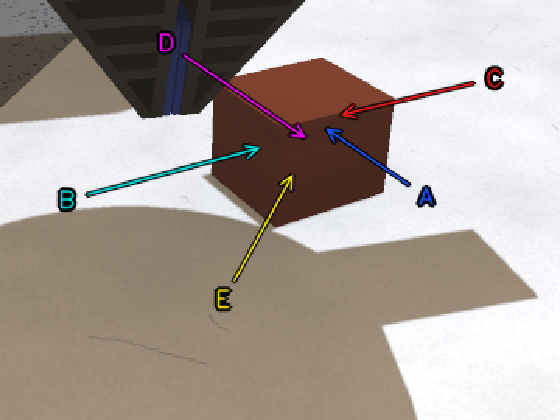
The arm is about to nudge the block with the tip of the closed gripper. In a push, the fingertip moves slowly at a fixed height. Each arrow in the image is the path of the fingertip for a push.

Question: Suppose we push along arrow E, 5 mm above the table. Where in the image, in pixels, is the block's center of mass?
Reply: [300, 137]

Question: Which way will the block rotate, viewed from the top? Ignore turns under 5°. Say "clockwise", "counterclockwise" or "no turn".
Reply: no turn
